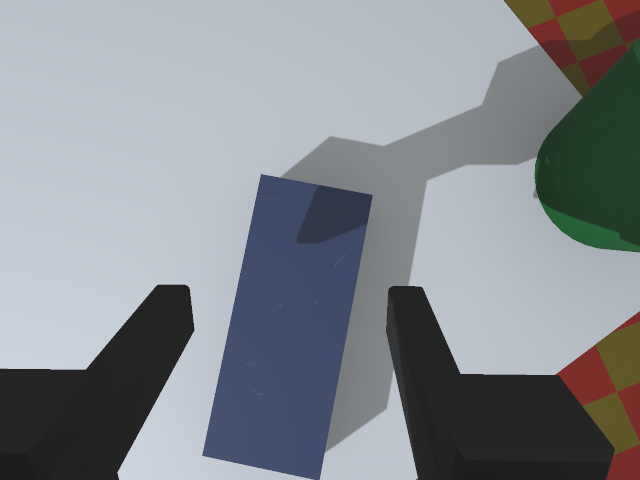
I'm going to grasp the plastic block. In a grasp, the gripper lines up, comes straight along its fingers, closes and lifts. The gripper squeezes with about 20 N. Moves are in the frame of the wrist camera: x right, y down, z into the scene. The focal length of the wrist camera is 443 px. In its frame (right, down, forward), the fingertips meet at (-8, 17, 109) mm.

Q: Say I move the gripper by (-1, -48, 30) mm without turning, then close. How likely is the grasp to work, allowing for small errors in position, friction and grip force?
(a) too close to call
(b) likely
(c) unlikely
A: c
